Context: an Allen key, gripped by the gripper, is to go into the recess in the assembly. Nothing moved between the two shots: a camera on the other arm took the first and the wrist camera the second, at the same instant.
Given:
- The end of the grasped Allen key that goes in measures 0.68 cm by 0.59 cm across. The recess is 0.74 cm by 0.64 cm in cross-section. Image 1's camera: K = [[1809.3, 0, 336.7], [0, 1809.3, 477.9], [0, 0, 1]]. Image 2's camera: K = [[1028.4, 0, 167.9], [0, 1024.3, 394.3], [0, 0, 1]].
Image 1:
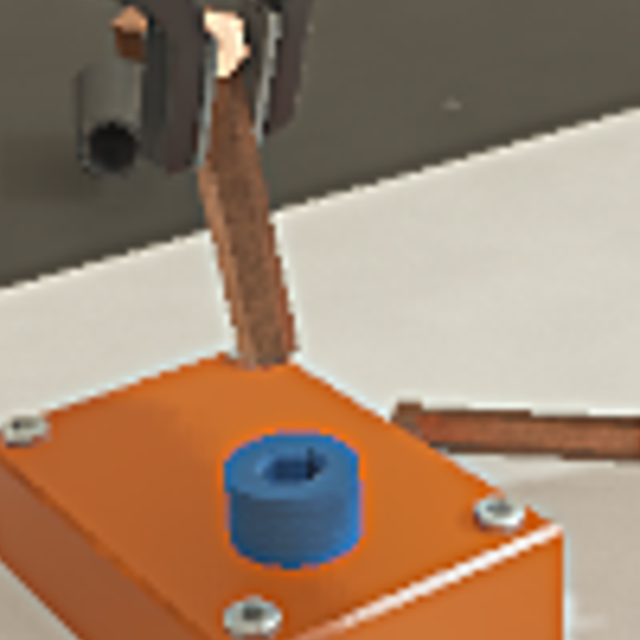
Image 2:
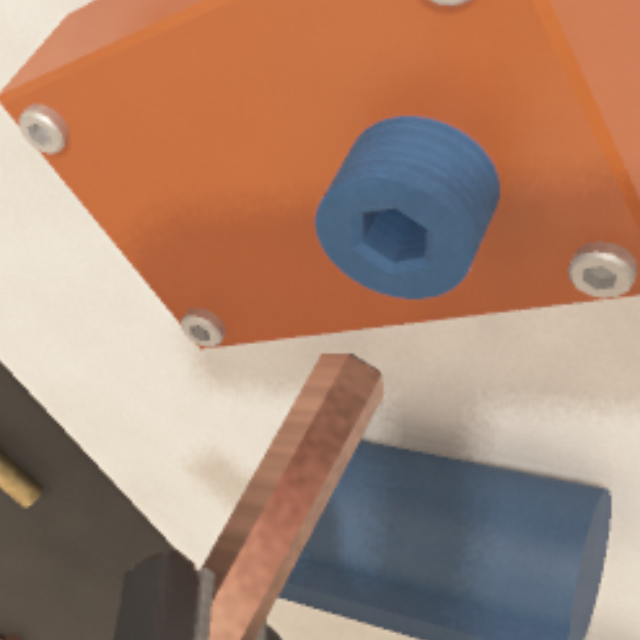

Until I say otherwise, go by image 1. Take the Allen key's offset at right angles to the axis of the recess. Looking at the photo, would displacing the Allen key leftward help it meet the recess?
No

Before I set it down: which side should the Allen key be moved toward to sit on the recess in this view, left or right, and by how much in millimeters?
Right, 2 millimeters

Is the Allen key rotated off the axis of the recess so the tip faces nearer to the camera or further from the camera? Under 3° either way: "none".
Nearer

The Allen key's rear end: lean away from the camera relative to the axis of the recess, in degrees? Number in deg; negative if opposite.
4

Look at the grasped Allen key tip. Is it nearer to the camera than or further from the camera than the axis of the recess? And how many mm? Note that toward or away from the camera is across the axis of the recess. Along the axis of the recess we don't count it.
Nearer, 2 mm

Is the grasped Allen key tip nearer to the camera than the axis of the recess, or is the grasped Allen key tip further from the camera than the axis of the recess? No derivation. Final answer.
Nearer

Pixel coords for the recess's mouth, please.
x=291, y=464

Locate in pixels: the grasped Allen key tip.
x=270, y=357

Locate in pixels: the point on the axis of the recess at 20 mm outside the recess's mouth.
x=281, y=308

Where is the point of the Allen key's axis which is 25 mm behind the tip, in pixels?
x=222, y=141

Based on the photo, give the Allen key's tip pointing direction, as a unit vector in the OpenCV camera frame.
[0.19, 0.88, 0.44]

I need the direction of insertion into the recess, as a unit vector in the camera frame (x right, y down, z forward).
[0.04, 0.86, 0.51]

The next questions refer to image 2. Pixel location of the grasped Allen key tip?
x=354, y=370

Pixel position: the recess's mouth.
x=391, y=241

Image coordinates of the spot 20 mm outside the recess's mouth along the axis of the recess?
x=313, y=395

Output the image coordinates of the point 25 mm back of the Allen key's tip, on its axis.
x=224, y=609

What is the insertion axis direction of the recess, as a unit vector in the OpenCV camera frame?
[0.45, -0.75, 0.49]

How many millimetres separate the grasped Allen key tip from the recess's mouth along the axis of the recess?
15 mm

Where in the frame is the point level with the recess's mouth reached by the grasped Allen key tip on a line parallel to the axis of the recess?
x=409, y=257

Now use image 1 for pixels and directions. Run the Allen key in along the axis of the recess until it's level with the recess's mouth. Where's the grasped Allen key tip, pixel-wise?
x=278, y=474
